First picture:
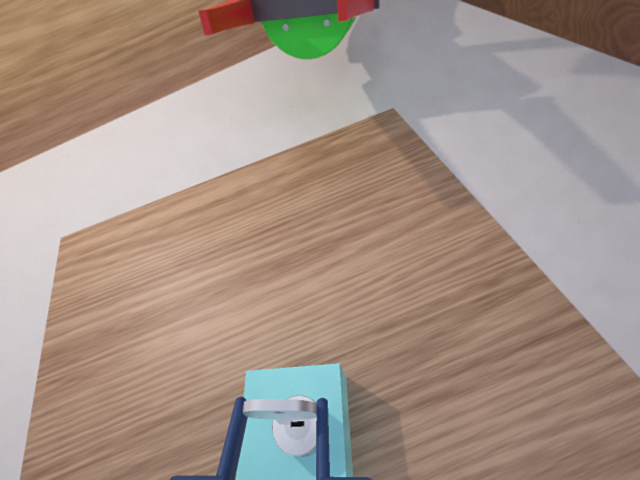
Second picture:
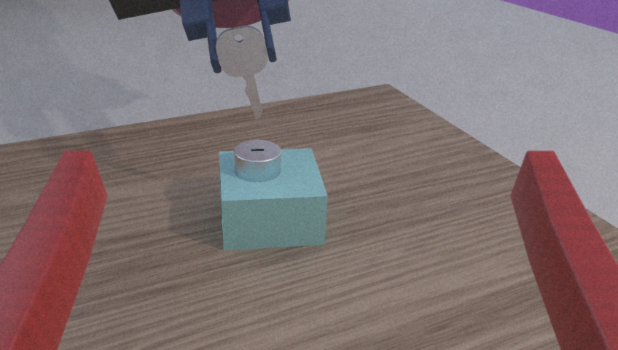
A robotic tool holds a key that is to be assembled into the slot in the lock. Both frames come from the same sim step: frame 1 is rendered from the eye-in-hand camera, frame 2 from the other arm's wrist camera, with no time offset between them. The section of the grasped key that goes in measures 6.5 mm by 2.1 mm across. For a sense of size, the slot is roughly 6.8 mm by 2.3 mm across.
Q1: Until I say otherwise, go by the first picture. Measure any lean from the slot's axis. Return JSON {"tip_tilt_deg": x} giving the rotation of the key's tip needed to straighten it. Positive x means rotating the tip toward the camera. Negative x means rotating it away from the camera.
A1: {"tip_tilt_deg": 11.0}

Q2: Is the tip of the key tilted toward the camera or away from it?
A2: away

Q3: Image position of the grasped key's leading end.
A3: (287, 422)

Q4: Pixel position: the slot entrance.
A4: (297, 424)

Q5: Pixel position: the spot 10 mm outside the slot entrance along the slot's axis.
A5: (292, 421)

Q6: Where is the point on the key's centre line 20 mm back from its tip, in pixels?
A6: (284, 416)

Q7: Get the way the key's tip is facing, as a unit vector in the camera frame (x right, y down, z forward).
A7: [-0.02, 0.56, 0.83]

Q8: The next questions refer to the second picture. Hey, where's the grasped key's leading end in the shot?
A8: (257, 118)

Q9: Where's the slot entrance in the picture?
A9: (257, 150)

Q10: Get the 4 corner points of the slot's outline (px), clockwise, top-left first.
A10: (250, 149), (263, 148), (264, 150), (251, 151)

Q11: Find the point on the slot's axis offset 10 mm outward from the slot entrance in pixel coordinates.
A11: (257, 132)

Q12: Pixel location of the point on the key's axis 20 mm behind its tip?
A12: (248, 81)

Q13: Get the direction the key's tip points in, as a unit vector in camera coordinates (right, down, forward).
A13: [0.16, 0.85, 0.50]

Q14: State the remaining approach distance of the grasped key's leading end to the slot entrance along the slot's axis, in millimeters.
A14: 17.7 mm

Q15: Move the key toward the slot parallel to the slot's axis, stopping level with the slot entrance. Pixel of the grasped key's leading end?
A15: (257, 149)

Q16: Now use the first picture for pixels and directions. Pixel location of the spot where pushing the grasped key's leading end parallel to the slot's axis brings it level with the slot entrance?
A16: (297, 426)
